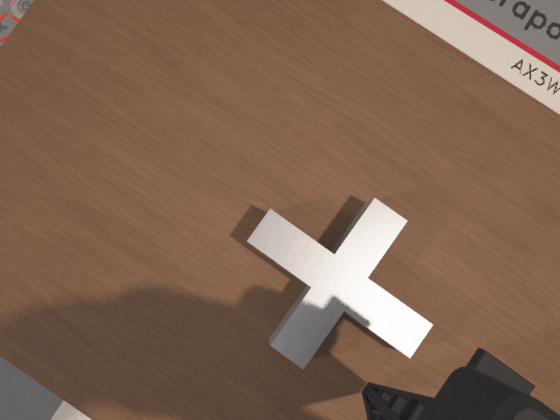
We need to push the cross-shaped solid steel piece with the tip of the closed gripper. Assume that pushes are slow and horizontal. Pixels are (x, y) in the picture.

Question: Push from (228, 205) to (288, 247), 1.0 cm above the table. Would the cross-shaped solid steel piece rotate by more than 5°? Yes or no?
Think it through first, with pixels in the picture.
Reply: In the picture, it goes mostly right.
The center of mass is at (336, 281).
The push's line passes through the center of mass.
Pushing right, through the center of mass, slides it with almost no turn.
Answer: No
